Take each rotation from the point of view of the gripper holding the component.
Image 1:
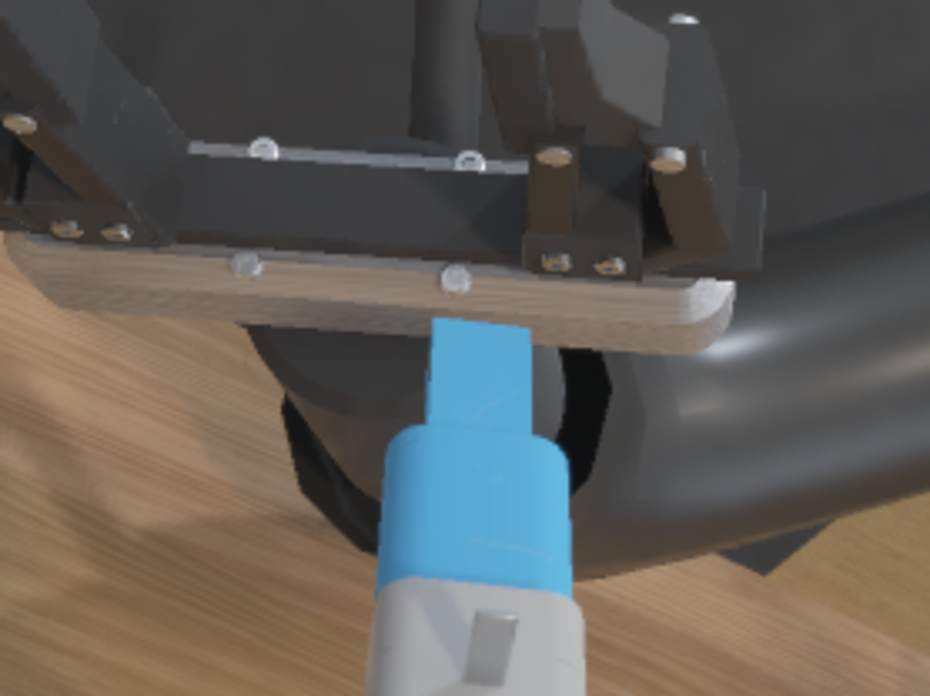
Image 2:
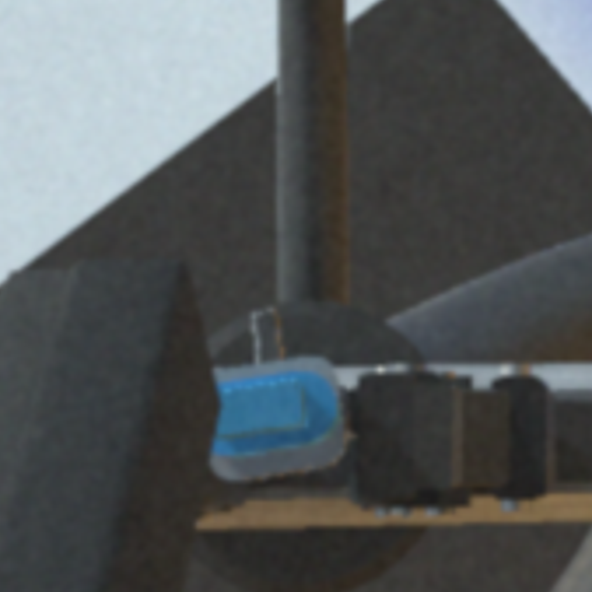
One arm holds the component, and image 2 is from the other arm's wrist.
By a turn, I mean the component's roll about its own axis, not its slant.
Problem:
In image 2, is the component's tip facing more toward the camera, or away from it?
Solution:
Toward

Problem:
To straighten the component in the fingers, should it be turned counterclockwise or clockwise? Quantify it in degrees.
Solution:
Counterclockwise, 8°

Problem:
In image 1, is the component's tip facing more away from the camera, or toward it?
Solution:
Away
